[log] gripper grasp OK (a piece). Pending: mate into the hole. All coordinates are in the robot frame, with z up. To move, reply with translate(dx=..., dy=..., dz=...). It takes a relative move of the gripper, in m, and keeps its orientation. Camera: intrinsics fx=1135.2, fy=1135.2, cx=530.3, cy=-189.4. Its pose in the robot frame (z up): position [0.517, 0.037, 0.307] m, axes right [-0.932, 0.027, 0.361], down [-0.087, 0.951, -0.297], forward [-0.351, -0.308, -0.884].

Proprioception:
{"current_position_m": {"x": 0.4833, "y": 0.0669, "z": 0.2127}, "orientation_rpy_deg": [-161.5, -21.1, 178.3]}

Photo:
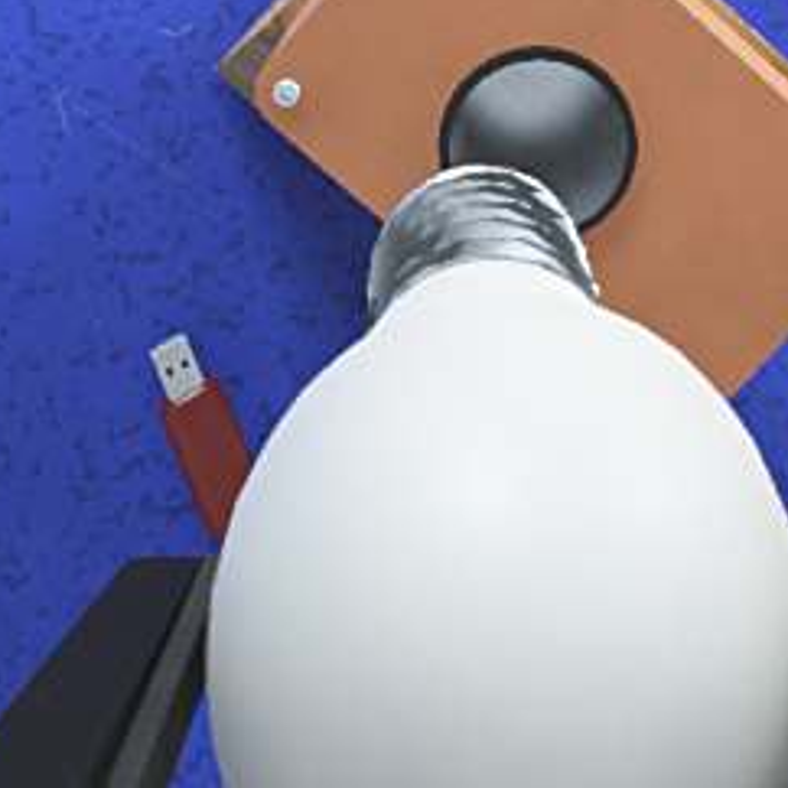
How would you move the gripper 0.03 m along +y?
translate(dx=0.0000, dy=0.0300, dz=0.0000)
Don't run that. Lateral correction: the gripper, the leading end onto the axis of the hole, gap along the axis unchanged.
translate(dx=-0.0082, dy=0.0001, dz=0.0029)
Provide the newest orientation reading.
[-161.5, -21.1, 178.3]
